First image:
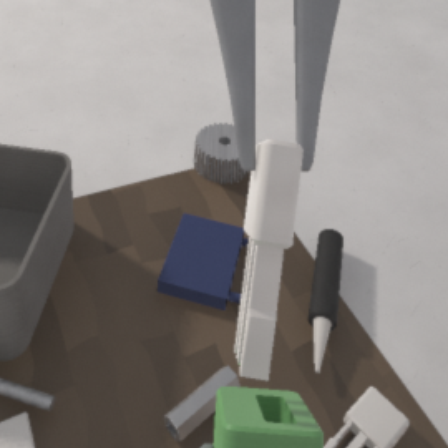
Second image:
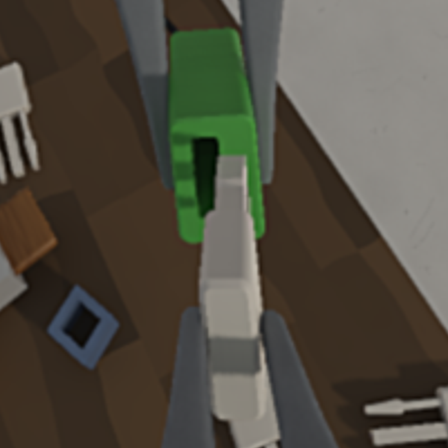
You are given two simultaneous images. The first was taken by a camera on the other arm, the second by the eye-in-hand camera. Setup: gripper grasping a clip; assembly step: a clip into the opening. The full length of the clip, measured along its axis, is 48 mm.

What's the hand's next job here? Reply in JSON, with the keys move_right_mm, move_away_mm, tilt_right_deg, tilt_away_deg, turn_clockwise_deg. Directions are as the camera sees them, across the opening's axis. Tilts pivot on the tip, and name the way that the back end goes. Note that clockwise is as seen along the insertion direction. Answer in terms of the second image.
{"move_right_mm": -5.9, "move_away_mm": 0.8, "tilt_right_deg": 4, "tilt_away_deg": 5, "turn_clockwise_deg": 0}
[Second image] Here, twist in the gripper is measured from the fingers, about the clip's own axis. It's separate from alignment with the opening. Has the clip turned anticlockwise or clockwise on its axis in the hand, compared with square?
anticlockwise
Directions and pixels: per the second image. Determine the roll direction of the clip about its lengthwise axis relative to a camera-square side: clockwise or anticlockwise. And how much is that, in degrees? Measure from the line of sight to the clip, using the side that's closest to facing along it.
anticlockwise, 7°
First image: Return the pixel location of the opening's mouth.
(274, 408)
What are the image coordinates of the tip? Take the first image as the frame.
(250, 364)
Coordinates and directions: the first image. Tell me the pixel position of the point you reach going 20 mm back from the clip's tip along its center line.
(262, 269)
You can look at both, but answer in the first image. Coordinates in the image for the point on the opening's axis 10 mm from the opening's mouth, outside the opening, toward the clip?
(276, 357)
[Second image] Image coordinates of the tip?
(235, 194)
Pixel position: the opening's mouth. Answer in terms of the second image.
(207, 177)
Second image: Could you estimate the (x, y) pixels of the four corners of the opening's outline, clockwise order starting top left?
(189, 137), (218, 136), (226, 217), (197, 218)
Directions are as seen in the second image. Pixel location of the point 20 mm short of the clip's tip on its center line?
(234, 248)
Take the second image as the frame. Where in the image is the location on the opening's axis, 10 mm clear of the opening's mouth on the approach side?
(209, 204)
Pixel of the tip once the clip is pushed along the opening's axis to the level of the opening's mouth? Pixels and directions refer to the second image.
(232, 172)
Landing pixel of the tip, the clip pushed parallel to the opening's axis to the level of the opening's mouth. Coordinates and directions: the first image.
(248, 407)
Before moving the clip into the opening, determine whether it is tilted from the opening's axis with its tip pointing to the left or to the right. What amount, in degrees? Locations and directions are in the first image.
left, 5°
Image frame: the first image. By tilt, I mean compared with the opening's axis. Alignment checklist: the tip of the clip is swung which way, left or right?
left
